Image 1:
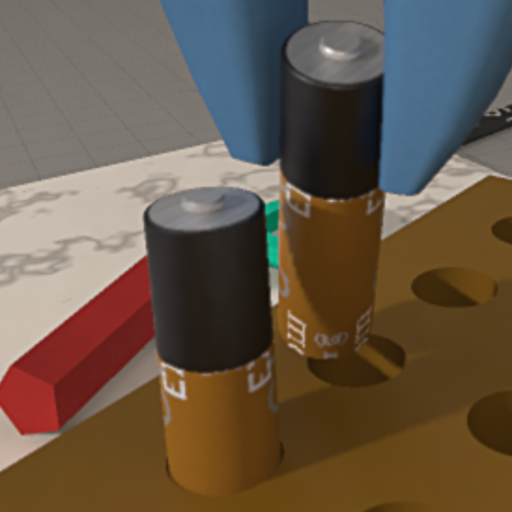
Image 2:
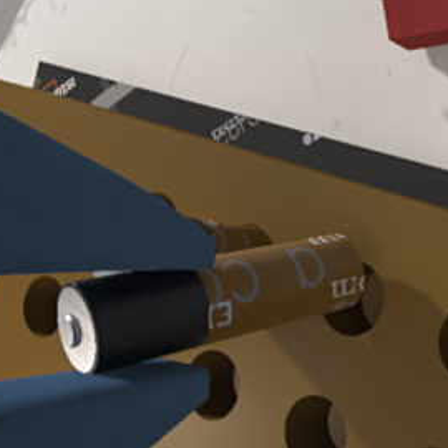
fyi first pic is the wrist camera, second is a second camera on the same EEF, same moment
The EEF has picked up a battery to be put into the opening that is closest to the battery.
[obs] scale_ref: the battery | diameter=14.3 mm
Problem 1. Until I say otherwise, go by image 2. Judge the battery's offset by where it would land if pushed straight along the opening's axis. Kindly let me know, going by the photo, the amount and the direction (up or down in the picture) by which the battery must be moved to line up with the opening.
Down, 5 mm

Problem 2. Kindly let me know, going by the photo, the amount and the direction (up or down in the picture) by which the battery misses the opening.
Up, 5 mm

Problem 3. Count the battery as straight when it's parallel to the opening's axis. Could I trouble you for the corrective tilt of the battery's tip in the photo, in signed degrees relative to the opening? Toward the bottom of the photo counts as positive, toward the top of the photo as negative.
+13°

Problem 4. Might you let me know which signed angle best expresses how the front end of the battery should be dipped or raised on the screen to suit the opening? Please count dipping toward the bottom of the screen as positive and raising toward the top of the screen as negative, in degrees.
+13°

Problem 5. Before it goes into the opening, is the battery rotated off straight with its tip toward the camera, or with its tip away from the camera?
It's rotated with its tip toward the camera.
